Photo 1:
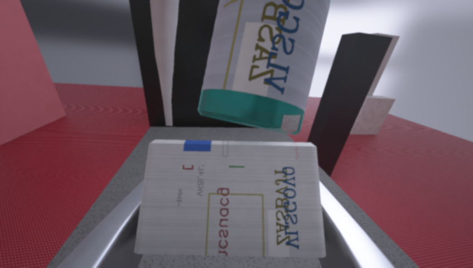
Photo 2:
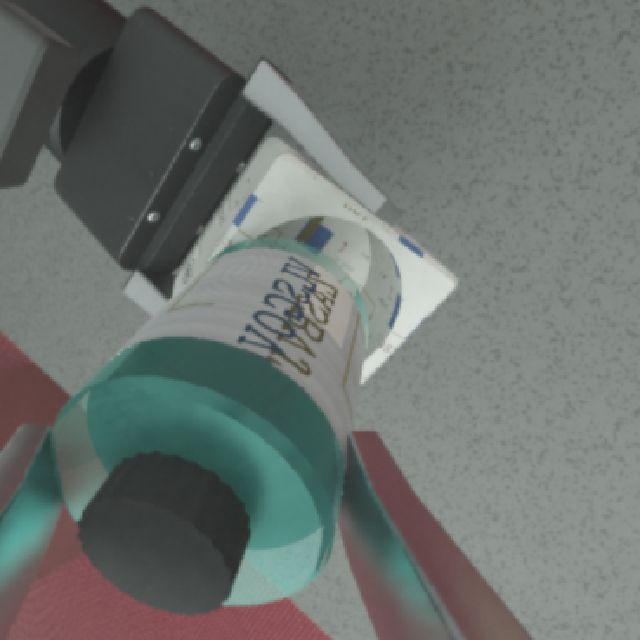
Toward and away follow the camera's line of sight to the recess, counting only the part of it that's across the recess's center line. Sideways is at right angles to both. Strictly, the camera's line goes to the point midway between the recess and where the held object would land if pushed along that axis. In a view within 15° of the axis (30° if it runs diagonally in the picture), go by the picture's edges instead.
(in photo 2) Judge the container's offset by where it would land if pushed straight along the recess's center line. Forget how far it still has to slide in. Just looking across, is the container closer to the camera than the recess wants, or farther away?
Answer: closer
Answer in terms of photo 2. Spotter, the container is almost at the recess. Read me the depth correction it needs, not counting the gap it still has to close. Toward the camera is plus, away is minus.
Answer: -5.1 mm
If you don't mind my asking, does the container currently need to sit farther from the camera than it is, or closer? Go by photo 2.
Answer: farther
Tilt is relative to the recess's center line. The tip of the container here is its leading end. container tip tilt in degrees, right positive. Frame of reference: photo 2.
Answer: 18
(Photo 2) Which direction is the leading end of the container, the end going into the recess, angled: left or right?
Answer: right
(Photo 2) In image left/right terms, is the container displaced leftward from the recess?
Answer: Yes
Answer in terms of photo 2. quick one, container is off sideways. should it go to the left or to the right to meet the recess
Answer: to the right
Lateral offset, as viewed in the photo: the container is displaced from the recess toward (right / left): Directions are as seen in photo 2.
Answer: Left
